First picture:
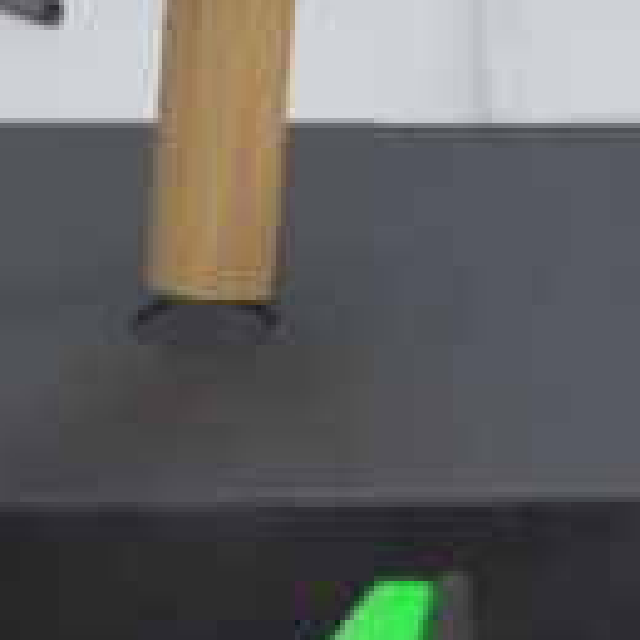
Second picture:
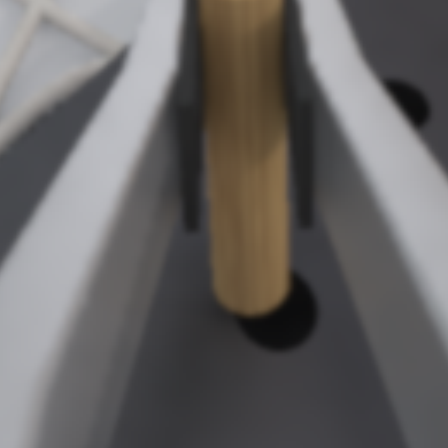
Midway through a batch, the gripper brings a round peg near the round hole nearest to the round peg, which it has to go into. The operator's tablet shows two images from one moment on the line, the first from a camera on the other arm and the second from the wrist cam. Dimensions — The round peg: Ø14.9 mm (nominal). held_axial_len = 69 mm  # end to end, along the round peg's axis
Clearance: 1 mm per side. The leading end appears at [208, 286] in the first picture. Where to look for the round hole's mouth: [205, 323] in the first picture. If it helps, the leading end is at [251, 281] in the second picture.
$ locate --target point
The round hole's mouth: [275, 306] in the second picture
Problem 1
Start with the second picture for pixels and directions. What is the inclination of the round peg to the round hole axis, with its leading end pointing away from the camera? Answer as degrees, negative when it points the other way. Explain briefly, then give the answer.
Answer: Leading end at [251, 281]
50 mm back along its center line: [243, 65]
If it were straight, that would be at [279, 107]
The difference has a component of 38.4 px away from the camera
At about 4.34 px/mm, that's 38.4 / 4.34 = 8.8 mm
Its tail end leans asin(8.8 / 50) = 10° that way, so its leading end points towards the camera
Answer: -10
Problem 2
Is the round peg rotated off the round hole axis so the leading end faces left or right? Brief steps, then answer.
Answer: Leading end at [251, 281]
50 mm back along its center line: [243, 65]
If it were straight, that would be at [279, 107]
The difference has a component of 44.6 px left
At about 5.68 px/mm, that's 44.6 / 5.68 = 7.9 mm
Its tail end leans asin(7.9 / 50) = 9° that way, so its leading end points right
Answer: right
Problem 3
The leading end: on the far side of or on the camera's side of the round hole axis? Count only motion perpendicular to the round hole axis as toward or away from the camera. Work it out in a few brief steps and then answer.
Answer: The second picture: leading end at [251, 281], round hole at [275, 306]
The first picture: leading end at [208, 286], round hole at [205, 323]
Let g be the gap along the axis, d the offset away from the second picture's camera, and s the offset to the right in the second picture
s ≈ -5.7 mm
In the second picture it looks 3.1 mm out along the axis: 0.51 g + 0.86 d + 0.03 s = 3.1
In the first picture it looks 4.4 mm out along the axis: 0.9 g + 0.14 d - 0.4 s = 4.4
Solving: g = 1.9 mm, d = 2.7 mm
Answer: far side
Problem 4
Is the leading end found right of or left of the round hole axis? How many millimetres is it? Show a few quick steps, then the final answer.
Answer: Leading end at [251, 281], round hole at [275, 306]
Gap along the axis ≈ 1.9 mm
Pushed straight in, it lands at [250, 286]
Its miss has a component of 29.0 px left
Scale that way ≈ 5.07 px/mm
Offset = 29.0 / 5.07 = 5.7 mm
Answer: 5.7 mm left
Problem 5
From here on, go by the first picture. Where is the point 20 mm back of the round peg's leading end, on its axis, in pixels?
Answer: [221, 118]
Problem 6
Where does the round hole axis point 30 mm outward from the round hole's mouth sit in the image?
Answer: [195, 76]
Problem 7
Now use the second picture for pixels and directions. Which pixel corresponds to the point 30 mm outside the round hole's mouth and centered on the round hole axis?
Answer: [294, 209]
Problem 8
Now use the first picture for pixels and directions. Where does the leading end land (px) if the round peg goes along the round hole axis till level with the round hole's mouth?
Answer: [208, 300]
